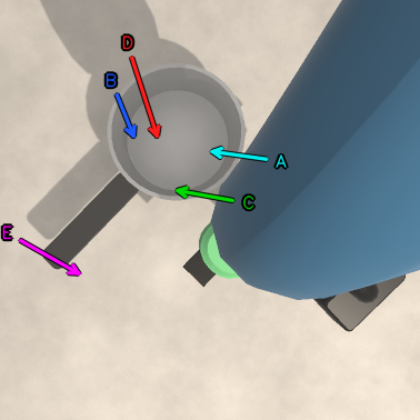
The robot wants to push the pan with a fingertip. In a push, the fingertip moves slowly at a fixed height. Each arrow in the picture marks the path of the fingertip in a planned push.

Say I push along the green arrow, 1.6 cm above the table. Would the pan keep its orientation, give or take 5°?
No

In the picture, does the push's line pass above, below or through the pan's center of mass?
Below it

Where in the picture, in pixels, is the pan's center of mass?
(171, 142)
